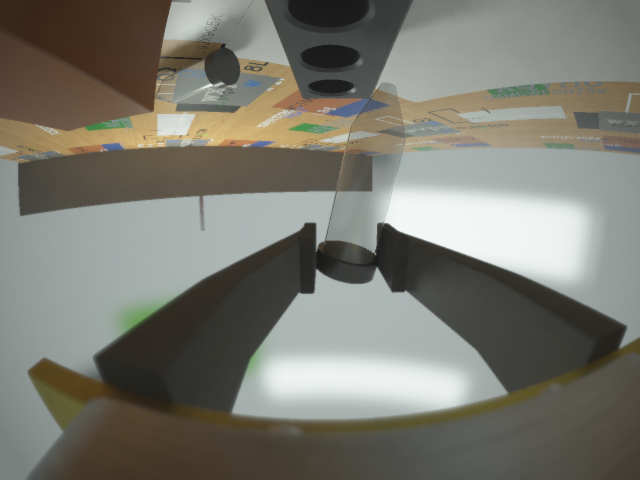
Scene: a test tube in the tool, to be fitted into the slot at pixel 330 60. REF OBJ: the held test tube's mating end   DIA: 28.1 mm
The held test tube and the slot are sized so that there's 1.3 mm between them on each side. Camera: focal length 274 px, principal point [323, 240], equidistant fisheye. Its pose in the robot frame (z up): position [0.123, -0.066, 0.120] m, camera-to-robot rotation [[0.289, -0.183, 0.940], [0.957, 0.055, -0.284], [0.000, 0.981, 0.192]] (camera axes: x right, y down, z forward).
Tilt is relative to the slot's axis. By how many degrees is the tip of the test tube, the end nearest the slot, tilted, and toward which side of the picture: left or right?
13° to the right

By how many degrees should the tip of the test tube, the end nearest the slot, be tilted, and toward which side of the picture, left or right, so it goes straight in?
13° to the left

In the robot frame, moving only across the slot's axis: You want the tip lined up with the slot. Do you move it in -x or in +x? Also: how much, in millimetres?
-x, 1.1 mm

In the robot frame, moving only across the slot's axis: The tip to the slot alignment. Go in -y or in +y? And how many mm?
-y, 29.6 mm

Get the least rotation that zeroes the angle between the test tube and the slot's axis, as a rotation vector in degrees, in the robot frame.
[-14, -4, 0]

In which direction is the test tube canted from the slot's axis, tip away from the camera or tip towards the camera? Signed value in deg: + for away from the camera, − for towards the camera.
-7

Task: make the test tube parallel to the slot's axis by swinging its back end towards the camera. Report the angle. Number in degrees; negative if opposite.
7

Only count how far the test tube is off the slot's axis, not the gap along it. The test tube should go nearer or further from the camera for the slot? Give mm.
Further, 3.7 mm.

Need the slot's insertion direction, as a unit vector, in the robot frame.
[0.00, 0.00, -1.00]

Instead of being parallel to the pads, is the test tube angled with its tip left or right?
Right
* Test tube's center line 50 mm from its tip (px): [367, 179]
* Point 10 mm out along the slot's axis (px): [330, 76]
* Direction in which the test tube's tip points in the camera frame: [0.21, -0.92, -0.32]
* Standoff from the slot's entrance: 16.3 mm
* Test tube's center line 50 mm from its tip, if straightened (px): [390, 183]
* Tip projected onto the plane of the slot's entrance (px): [387, 56]
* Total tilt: 15°
